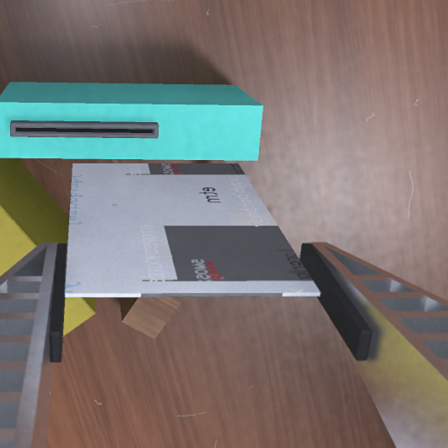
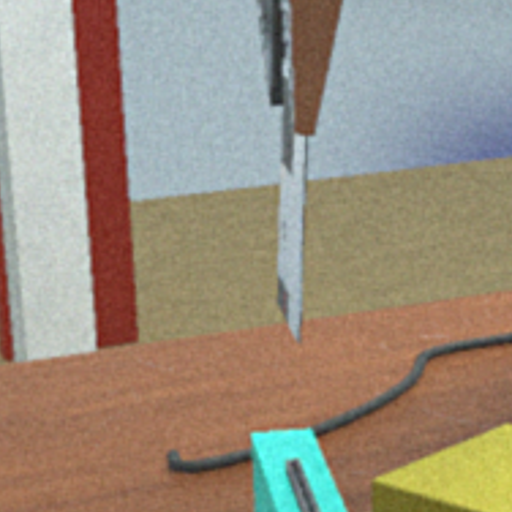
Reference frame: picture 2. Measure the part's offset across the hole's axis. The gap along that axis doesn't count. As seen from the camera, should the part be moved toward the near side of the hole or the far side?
near
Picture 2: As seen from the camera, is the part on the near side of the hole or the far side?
far
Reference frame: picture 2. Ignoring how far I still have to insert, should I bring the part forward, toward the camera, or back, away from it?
I should bring it forward.
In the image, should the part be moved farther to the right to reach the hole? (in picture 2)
Yes
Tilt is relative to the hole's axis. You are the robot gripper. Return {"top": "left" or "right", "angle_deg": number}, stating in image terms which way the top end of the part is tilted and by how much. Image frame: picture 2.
{"top": "right", "angle_deg": 4}
